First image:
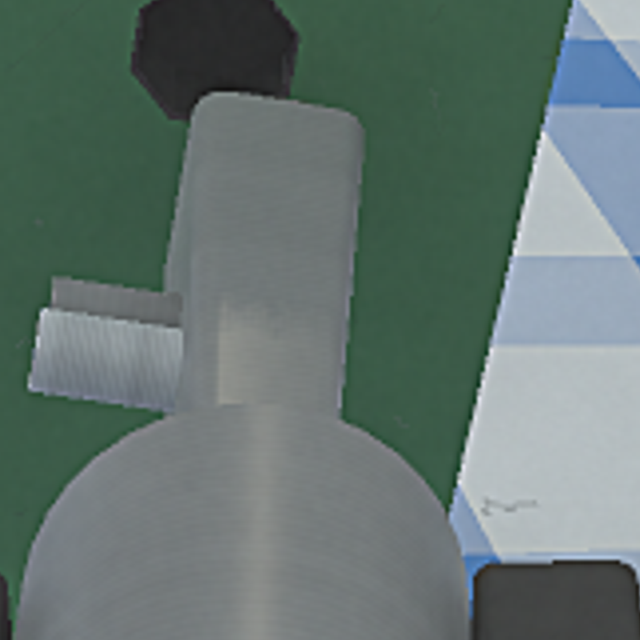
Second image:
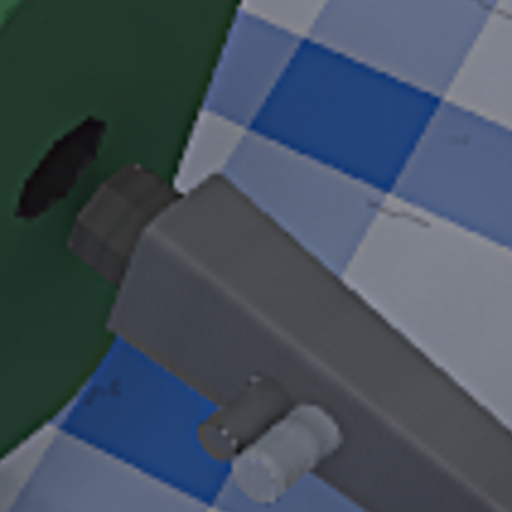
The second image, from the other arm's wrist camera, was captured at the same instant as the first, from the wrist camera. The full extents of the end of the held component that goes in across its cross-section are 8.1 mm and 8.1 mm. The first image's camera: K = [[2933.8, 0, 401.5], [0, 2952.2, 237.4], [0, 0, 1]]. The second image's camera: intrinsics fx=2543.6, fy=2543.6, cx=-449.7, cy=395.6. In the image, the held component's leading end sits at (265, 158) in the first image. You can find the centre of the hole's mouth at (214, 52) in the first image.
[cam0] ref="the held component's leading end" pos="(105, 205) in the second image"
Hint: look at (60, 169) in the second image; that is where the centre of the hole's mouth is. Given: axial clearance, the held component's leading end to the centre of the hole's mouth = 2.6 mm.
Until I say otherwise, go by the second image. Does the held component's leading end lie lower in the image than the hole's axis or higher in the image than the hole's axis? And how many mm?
lower, 0.1 mm
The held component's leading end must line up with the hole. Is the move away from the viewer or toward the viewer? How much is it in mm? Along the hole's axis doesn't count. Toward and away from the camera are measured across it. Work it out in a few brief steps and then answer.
The second image: tip at (105, 205), hole at (60, 169)
The first image: tip at (265, 158), hole at (214, 52)
Let g be the gap along the axis, d the offset away from the second image's camera, and s the offset downward in the second image
s ≈ 0.1 mm
In the second image it looks 4.4 mm out along the axis: 0.94 g + 0.33 d = 4.4
In the first image it looks 5.6 mm out along the axis: 0.44 g + 0.75 d + 0.5 s = 5.6
Solving: g = 2.6 mm, d = 5.9 mm
=> toward, 5.9 mm
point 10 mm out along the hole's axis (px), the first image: (208, 135)
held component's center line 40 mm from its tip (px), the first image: (246, 582)
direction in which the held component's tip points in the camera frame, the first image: [-0.02, -0.49, 0.87]
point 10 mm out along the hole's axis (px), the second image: (163, 250)
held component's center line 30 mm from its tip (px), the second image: (421, 456)
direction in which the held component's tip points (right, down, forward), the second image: [-0.66, -0.63, 0.41]
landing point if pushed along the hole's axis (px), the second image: (80, 185)
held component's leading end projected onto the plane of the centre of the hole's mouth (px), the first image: (266, 137)
